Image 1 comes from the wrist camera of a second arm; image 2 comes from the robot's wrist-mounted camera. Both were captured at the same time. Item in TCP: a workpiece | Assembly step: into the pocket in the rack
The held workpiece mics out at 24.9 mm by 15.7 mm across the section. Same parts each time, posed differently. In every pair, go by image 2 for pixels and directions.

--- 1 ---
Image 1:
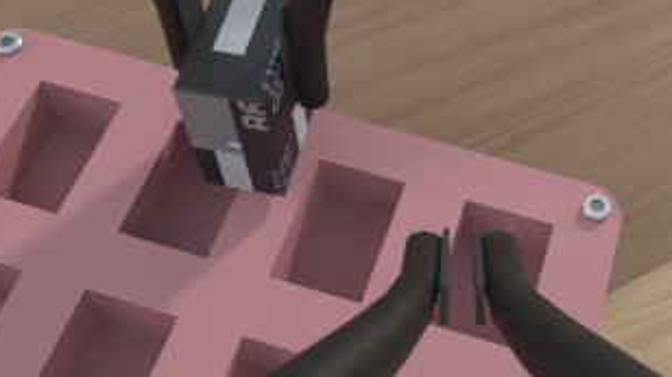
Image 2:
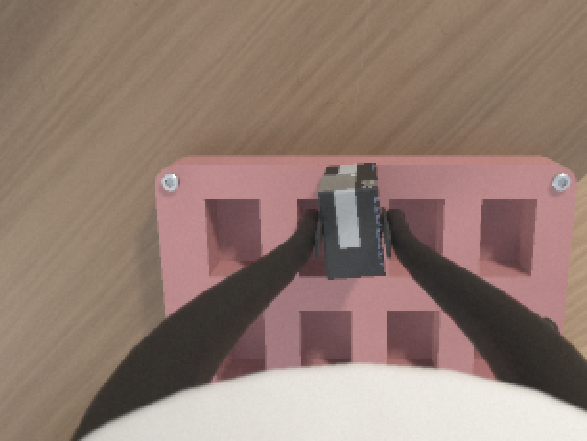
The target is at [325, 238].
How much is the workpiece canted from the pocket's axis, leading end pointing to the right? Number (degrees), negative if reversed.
2
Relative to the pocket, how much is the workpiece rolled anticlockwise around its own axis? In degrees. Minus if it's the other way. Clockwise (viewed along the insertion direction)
5
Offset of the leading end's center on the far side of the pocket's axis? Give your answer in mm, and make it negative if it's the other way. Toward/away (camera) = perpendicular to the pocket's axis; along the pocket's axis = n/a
-14.0
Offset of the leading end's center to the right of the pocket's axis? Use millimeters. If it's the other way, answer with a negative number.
8.9

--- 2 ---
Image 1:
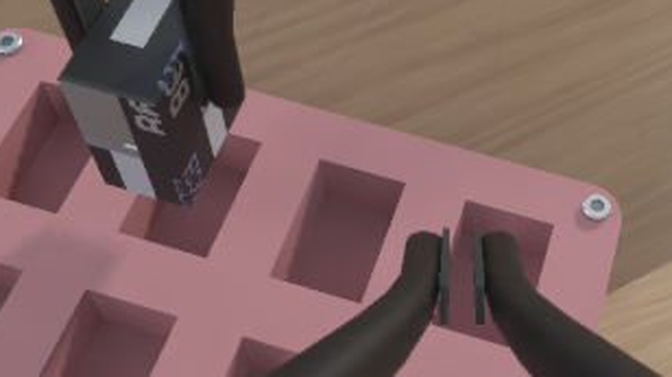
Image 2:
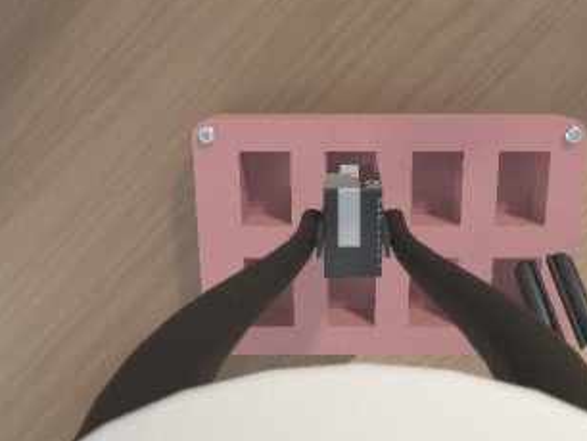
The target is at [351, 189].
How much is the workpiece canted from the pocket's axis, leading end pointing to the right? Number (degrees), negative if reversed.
0
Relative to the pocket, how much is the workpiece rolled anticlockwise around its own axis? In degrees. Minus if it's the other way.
0
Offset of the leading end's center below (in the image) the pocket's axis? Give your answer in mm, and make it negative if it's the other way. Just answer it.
0.3
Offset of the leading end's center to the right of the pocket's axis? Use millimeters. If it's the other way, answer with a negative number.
0.4

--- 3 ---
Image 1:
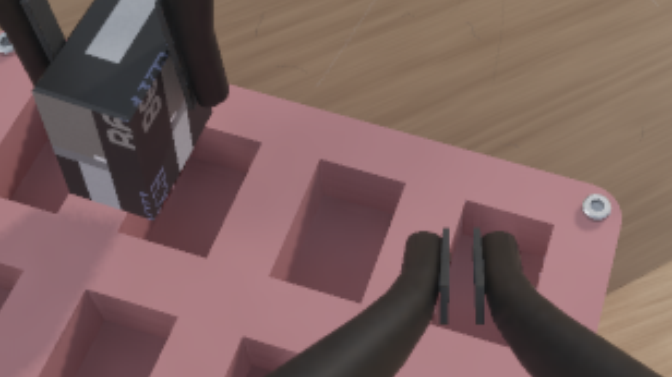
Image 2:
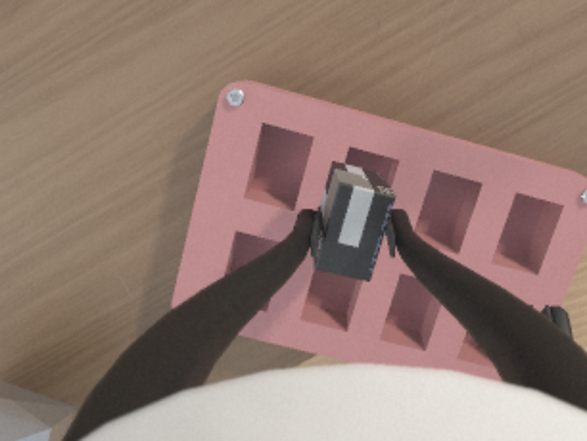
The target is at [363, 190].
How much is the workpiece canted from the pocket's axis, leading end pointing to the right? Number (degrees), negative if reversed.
-4
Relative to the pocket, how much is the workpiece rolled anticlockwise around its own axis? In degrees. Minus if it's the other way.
0
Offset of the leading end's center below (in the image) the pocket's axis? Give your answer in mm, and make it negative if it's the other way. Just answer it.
0.9
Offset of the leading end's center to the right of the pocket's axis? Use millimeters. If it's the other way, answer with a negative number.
-6.4

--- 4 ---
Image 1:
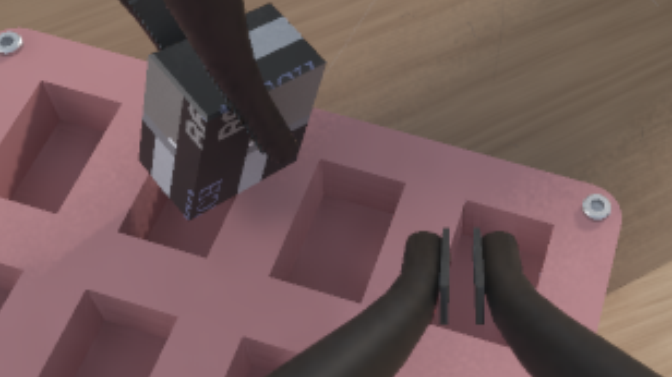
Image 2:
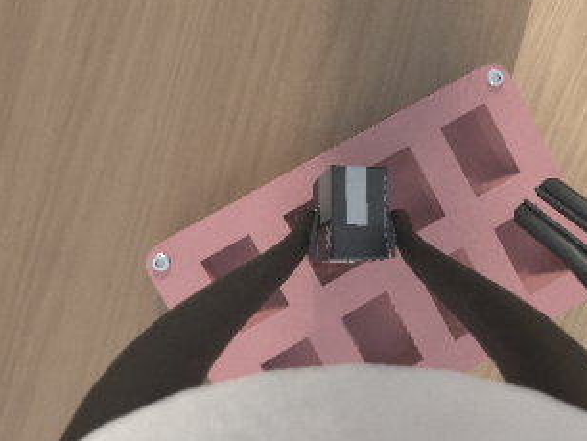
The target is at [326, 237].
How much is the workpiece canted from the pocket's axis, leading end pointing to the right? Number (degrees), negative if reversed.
-7
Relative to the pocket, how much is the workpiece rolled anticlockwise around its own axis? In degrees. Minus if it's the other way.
-30
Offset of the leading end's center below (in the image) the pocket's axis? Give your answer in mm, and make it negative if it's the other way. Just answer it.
-5.4
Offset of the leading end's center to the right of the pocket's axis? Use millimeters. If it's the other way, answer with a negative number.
2.8

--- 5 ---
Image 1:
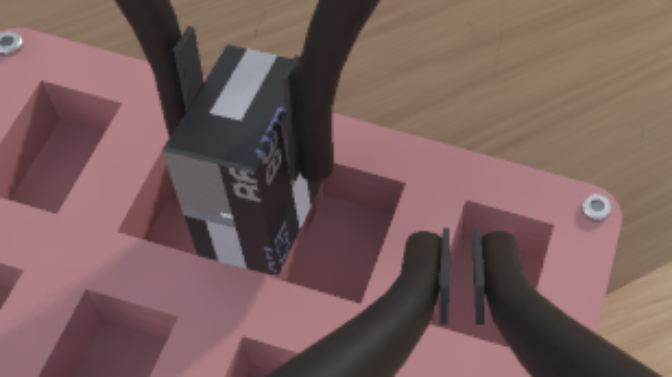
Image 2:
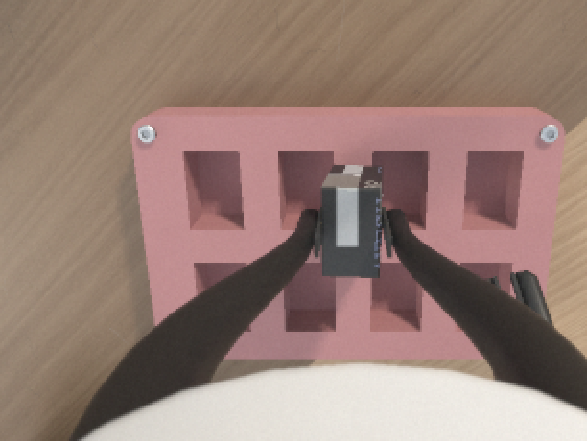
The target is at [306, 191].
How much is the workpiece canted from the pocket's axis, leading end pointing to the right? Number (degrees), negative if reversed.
5
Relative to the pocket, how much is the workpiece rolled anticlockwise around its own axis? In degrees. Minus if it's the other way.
0
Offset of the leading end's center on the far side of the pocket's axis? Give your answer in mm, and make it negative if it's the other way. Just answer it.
1.2
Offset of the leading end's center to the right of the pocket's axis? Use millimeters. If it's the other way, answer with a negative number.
16.8

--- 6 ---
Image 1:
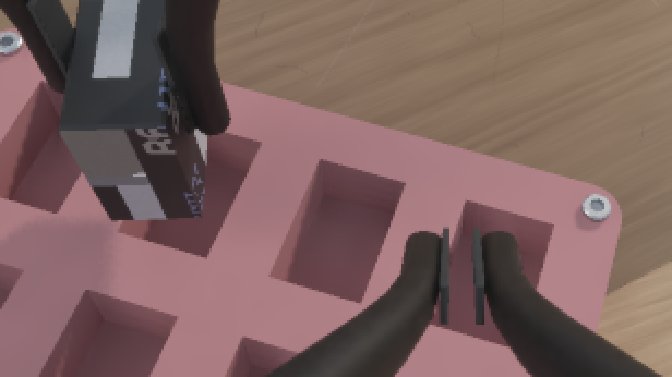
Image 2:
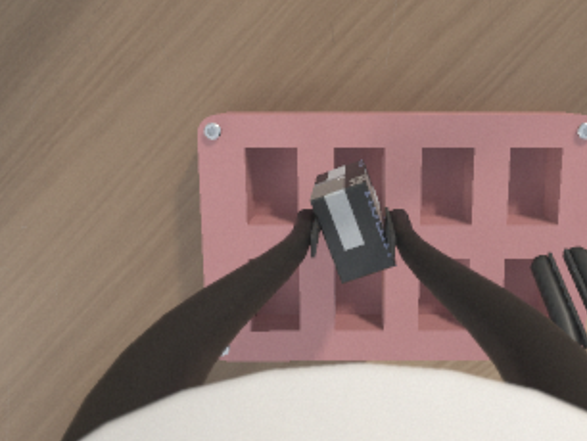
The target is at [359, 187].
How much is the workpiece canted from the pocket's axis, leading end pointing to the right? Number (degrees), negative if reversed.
0
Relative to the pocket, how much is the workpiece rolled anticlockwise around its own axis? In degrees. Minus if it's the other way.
20
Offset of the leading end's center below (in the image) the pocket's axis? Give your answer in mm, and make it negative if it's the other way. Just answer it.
2.6
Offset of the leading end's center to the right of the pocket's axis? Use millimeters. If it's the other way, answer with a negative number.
-2.3
